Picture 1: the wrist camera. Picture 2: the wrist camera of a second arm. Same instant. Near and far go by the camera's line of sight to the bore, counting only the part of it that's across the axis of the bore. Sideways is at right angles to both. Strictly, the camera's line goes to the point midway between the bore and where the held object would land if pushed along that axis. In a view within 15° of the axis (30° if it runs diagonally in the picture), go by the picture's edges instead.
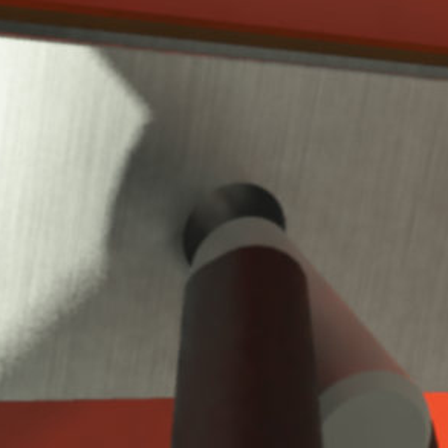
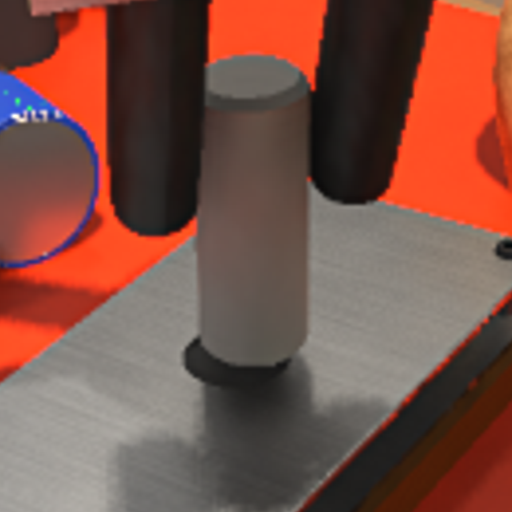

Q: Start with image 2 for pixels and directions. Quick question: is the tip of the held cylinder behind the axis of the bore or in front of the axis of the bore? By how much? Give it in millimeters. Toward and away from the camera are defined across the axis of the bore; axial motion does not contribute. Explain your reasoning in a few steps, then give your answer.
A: Image 2: tip at (254, 341), bore at (236, 355)
Image 1: tip at (240, 264), bore at (235, 234)
Let g be the gap along the axis, d the offset away from image 2's camera, and s the offset to the right in image 2
s ≈ 2.8 mm
In image 2 it looks 2.2 mm out along the axis: 0.83 g + 0.56 d = 2.2
In image 1 it looks -2.1 mm across the axis (right is positive): 0.99 d - 0.15 s = -2.1
Solving: g = 3.8 mm, d = -1.7 mm
=> 1.7 mm in front

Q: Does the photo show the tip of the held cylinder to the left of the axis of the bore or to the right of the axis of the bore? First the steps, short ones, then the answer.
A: Tip at (254, 341), bore at (236, 355)
Gap along the axis ≈ 3.8 mm
Pushed straight in, it lands at (254, 361)
Its miss has a component of 17.8 px to the right
Scale that way ≈ 6.26 px/mm
Offset = 17.8 / 6.26 = 2.8 mm
=> right

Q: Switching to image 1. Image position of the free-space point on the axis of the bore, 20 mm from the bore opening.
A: (280, 295)

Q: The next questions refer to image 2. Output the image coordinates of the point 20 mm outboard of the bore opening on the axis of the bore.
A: (232, 246)

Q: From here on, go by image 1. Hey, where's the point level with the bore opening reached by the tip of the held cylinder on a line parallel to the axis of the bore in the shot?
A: (233, 254)

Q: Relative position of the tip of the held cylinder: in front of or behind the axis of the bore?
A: behind

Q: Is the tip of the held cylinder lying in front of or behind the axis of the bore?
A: behind

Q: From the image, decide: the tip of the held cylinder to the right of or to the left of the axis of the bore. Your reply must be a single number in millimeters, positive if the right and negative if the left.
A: -2.1
